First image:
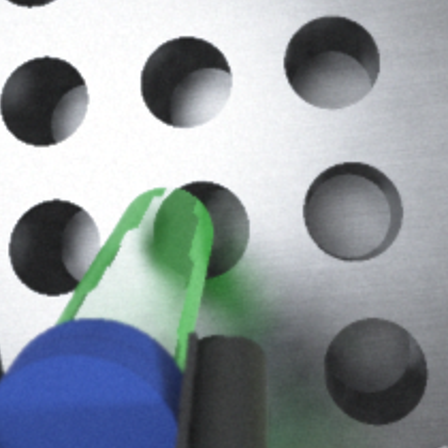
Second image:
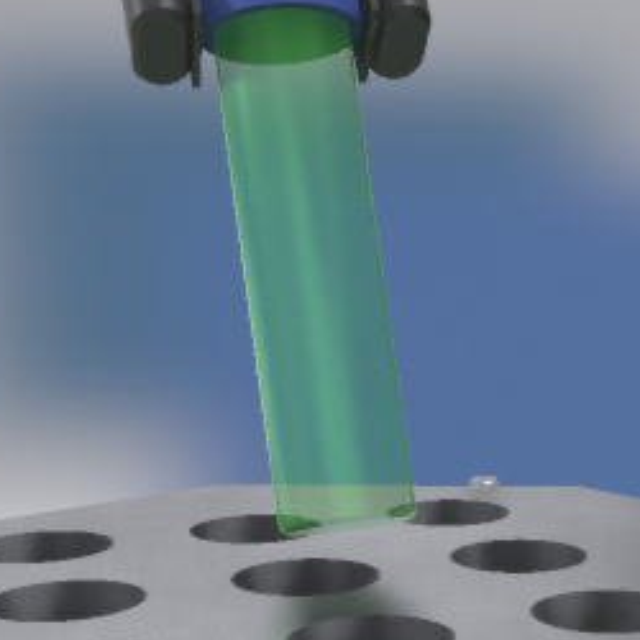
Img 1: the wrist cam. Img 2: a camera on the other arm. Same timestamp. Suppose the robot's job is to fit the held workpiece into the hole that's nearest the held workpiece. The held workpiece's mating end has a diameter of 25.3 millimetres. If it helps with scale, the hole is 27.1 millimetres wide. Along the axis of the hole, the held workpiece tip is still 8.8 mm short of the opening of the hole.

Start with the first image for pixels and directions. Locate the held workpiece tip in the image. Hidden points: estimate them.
(166, 231)

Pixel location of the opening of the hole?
(201, 229)

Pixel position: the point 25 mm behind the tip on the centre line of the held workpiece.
(154, 262)

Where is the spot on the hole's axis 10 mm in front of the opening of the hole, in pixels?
(195, 229)

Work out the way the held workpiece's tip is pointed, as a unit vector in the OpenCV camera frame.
[0.04, -0.13, 0.99]

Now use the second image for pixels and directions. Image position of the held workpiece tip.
(349, 526)

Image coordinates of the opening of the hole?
(306, 576)

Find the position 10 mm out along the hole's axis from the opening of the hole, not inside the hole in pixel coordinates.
(304, 523)

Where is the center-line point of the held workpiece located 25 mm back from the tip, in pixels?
(330, 393)

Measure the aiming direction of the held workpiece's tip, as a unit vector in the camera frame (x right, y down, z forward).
[0.15, 0.99, -0.05]

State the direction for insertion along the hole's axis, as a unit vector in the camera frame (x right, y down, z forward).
[-0.02, 0.97, 0.22]

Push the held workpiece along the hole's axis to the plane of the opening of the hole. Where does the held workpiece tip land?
(350, 572)

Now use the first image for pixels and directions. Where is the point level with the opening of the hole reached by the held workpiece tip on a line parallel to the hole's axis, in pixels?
(172, 231)

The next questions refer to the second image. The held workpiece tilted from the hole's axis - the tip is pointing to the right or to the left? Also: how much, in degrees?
right, 6°

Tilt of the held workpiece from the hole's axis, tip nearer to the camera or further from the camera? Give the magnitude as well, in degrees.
nearer, 17°

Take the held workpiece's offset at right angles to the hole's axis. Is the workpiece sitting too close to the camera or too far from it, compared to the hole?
Too far
